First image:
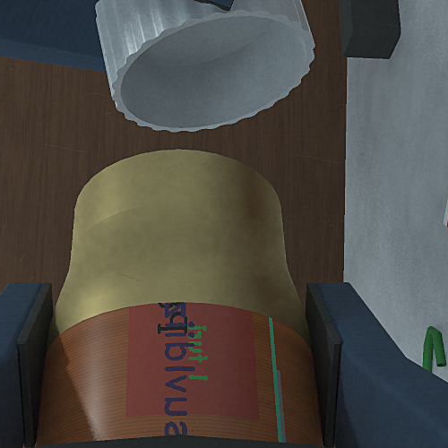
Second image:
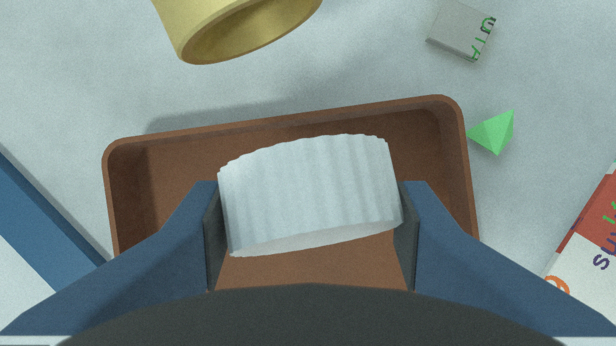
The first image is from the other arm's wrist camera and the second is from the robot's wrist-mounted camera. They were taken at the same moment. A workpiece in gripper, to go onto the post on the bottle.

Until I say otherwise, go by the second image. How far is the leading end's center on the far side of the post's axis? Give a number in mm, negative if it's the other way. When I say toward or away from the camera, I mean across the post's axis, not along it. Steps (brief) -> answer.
The second image: leading end at (303,162), post at (253,28)
The first image: leading end at (213,77), post at (178,215)
Let g be the gap along the axis, d the offset away from the second image's camera, and s the offset to the right in the second image
s ≈ -2.6 mm
In the second image it looks 33.9 mm out along the axis: 0.96 g + 0.3 d = 33.9
In the first image it looks 7.5 mm across the axis (right is positive): 1.0 d - 0.02 s = 7.5
Solving: g = 33.0 mm, d = 7.4 mm
So: +7.4

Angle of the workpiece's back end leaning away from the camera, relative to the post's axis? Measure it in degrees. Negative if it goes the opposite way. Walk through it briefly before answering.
If it were straight, the workpiece would be seen about 88° from end-on
It's seen about 76° from end-on
Its back end leans 88 - 76 = 12° toward the camera, so its leading end points away from the camera
So: -12

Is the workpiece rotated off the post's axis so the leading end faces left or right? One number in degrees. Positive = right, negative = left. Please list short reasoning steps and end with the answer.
Leading end at (303,162)
10 mm back along its center line: (310,202)
If it were straight, that would be at (319,199)
The difference has a component of 9.4 px left
At about 4.07 px/mm, that's 9.4 / 4.07 = 2.3 mm
Its back end leans asin(2.3 / 10) = 13° that way, so its leading end points right
So: +13
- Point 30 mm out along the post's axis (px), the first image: (177,97)
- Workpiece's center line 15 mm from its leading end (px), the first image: (198,18)
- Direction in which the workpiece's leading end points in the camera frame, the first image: [0.21, 0.92, -0.33]
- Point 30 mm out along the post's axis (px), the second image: (306,145)
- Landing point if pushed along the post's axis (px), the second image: (247,41)
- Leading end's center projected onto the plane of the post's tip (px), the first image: (219,206)
